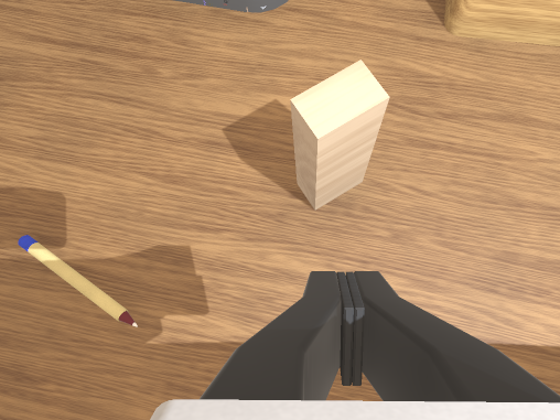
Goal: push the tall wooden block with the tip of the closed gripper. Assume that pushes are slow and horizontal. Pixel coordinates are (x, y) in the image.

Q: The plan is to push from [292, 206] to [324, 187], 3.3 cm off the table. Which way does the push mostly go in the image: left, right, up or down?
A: right

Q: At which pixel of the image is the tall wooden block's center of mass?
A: [333, 149]

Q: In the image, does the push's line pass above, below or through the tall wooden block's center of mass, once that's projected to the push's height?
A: Below it

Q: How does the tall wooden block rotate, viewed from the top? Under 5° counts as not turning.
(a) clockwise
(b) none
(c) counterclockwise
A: c
